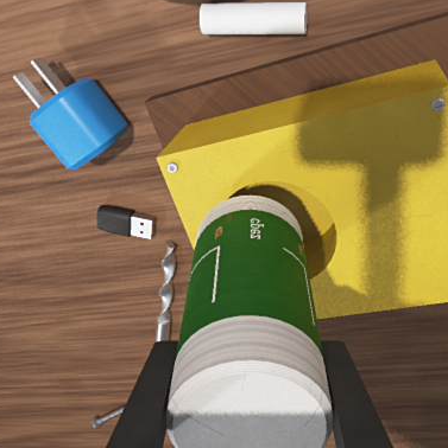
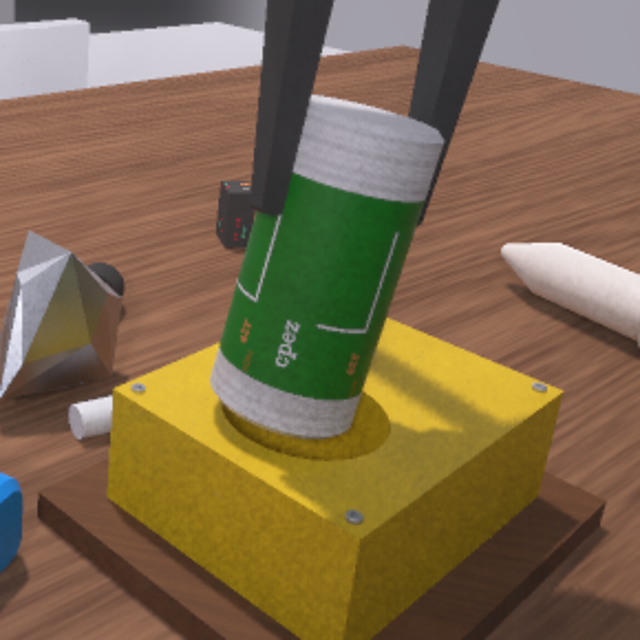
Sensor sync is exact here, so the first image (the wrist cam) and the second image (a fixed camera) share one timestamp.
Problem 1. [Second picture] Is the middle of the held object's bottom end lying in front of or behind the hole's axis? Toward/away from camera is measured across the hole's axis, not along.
In front

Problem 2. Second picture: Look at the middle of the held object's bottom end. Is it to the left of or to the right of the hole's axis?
Left

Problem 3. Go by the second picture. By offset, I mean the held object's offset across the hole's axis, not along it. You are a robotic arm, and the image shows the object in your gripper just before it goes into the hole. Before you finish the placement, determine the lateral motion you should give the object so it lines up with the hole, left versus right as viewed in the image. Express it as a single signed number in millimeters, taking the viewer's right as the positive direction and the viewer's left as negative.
+7.8 mm

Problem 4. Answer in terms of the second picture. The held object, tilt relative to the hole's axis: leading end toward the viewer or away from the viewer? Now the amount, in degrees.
Toward, 7°

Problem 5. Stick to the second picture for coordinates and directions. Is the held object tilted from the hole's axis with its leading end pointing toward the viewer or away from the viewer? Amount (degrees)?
Toward, 7°

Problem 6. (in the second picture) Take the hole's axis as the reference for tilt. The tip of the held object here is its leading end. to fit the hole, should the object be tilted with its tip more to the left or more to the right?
right

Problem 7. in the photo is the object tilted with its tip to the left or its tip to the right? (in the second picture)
left
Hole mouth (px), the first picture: (275, 235)
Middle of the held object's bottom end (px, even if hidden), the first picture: (249, 239)
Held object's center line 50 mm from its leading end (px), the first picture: (249, 323)
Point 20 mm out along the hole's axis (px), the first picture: (267, 263)
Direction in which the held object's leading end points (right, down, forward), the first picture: [0.00, -0.41, 0.91]
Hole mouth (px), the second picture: (304, 411)
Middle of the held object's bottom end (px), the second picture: (278, 404)
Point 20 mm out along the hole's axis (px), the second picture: (312, 352)
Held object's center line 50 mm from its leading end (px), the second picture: (325, 247)
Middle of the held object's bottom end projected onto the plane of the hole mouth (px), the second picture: (276, 417)
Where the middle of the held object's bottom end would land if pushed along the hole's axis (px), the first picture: (251, 233)
